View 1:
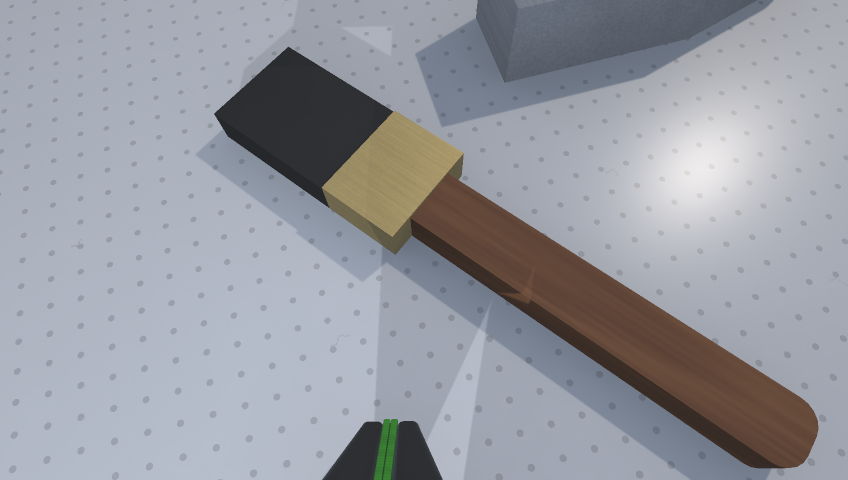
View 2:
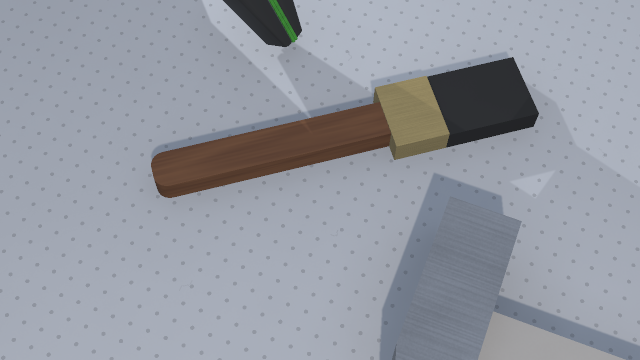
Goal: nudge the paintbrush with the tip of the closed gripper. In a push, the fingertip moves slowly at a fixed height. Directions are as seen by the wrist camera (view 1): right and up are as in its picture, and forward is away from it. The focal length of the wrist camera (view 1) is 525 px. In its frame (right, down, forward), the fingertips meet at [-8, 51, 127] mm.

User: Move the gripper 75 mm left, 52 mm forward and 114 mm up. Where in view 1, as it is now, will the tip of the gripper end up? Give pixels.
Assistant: [181, 55]

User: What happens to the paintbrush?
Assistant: It slides along with almost no turn.
